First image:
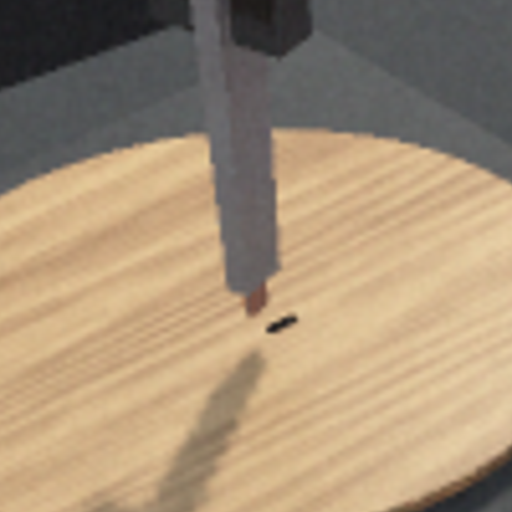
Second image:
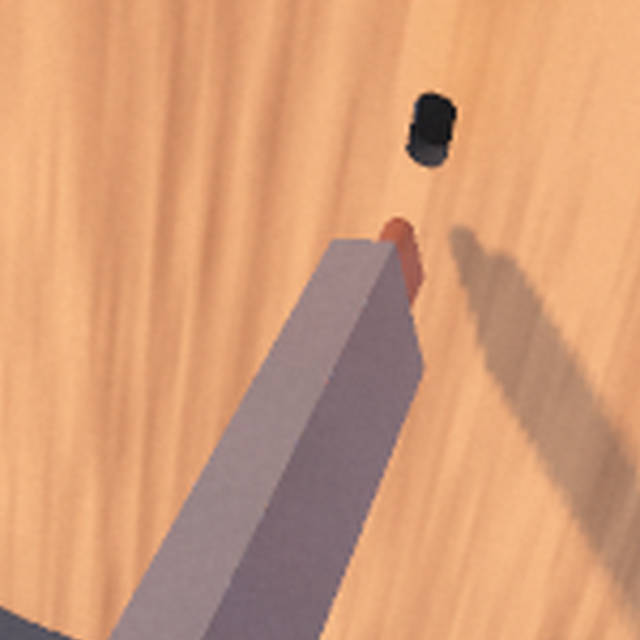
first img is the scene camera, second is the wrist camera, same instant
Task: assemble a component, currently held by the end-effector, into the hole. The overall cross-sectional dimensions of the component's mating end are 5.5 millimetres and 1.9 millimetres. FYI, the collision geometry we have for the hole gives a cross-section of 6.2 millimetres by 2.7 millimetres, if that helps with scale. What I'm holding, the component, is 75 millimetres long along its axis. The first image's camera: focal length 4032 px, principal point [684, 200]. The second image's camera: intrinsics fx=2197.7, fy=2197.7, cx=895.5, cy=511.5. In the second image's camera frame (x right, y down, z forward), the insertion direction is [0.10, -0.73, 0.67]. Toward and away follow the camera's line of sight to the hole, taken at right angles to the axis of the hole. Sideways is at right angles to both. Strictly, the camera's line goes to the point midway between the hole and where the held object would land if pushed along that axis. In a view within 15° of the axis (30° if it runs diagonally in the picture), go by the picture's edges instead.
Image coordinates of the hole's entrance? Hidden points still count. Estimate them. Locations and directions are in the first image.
[282, 324]

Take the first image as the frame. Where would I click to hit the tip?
[256, 308]

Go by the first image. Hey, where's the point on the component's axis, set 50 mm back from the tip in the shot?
[231, 40]

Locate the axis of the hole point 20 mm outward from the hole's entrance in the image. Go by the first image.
[271, 224]

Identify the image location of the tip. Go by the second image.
[405, 251]

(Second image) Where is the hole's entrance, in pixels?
[431, 130]

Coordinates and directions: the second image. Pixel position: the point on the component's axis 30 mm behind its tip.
[246, 591]

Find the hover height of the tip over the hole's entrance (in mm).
6 mm

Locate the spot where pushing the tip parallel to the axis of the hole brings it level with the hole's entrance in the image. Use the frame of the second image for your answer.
[427, 192]

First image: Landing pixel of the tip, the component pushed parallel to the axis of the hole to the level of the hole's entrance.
[260, 337]

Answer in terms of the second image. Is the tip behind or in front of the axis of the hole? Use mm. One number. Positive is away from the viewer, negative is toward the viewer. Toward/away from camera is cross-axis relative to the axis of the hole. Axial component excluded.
5

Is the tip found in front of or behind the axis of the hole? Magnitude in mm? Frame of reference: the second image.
Behind, 5 mm

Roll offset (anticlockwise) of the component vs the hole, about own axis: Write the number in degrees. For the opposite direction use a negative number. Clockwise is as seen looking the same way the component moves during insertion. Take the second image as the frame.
20.4

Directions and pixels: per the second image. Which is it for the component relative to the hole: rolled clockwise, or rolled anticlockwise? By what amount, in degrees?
Anticlockwise, 20.4 degrees

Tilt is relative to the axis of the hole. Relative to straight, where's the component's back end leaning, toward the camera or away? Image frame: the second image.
It's leaning toward the camera.

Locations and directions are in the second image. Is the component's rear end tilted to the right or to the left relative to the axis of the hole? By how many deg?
Left, 2.8 degrees

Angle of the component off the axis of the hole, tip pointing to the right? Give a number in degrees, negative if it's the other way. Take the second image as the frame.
2.8

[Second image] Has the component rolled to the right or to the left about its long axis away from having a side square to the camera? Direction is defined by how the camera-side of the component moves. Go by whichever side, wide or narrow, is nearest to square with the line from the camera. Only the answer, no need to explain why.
Left
